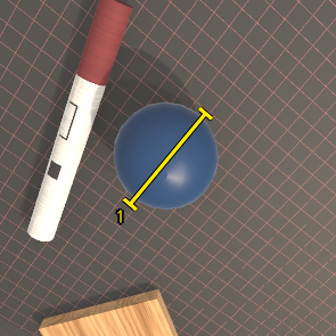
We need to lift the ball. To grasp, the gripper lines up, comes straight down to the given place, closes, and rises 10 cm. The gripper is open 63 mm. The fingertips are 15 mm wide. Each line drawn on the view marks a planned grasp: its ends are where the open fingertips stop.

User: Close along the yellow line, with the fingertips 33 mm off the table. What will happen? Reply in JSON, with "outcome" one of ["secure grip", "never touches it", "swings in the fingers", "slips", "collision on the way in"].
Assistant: {"outcome": "secure grip"}
